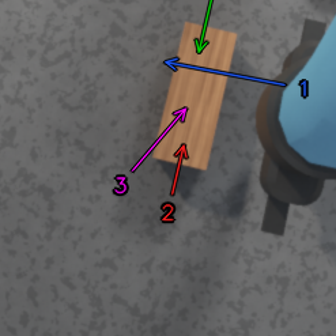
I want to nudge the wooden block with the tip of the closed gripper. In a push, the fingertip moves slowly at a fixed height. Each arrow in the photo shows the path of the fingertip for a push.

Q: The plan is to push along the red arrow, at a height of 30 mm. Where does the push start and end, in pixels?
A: From [172, 194] to [183, 145]

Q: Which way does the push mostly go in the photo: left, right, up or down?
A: up

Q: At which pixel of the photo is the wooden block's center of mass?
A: [194, 97]

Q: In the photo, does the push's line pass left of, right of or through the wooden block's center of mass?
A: Through it

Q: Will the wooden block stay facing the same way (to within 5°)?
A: Yes
